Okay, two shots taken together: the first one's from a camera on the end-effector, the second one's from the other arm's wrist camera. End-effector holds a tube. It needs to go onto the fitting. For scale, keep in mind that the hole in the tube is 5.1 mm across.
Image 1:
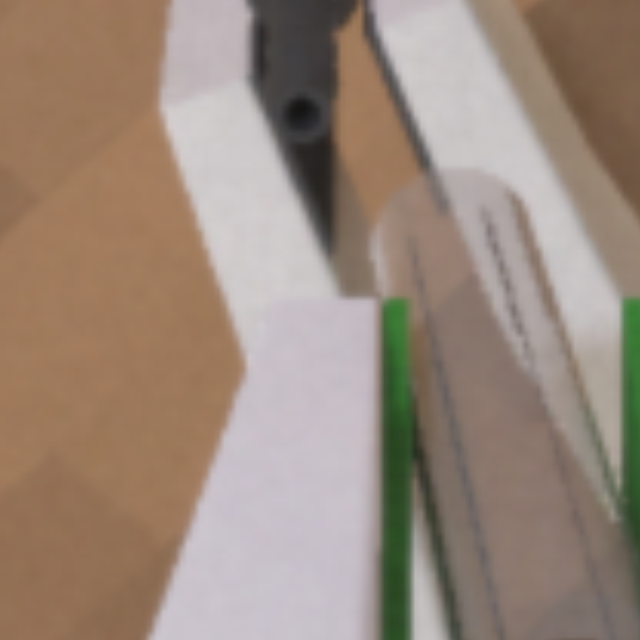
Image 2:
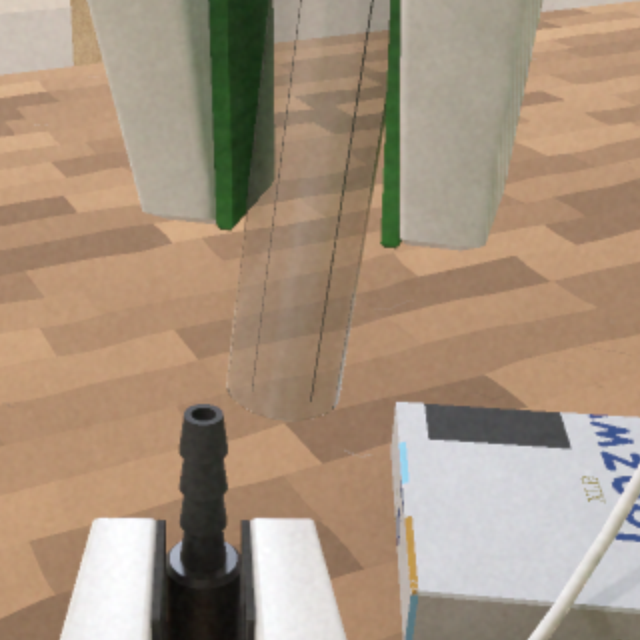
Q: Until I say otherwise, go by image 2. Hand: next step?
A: Tilt the tube's rear end 5° to the left, pivoting on its leading end. Shift the tube 6.9 mm to the left and 7.2 mm further from the camera. Then push it straight on.

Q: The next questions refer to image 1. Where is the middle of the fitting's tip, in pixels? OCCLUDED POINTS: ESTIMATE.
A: (301, 114)

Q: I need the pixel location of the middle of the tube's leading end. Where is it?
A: (452, 240)

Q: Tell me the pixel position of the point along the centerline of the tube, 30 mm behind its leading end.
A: (532, 547)

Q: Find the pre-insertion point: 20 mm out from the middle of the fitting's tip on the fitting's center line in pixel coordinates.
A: (300, 296)

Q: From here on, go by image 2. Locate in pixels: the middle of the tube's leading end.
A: (282, 393)

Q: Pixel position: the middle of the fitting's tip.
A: (203, 414)

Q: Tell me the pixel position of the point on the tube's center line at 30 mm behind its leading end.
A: (332, 33)

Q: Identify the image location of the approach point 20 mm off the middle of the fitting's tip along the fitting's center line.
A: (203, 213)

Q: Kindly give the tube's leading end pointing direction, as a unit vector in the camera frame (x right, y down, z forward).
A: [-0.09, 0.89, 0.44]

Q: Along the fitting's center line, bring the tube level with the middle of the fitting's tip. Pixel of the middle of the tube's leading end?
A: (279, 460)

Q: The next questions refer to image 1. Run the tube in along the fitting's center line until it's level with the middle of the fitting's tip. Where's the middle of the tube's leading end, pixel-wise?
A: (446, 181)

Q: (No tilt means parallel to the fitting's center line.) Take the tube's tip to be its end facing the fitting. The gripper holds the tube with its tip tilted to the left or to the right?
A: The tip is tilted to the left.

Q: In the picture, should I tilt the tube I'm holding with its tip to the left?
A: No
